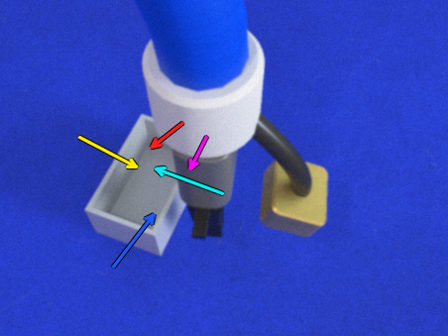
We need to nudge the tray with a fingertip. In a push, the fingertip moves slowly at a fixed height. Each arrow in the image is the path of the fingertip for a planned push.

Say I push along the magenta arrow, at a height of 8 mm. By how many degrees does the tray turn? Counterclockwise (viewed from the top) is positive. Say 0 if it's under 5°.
-11
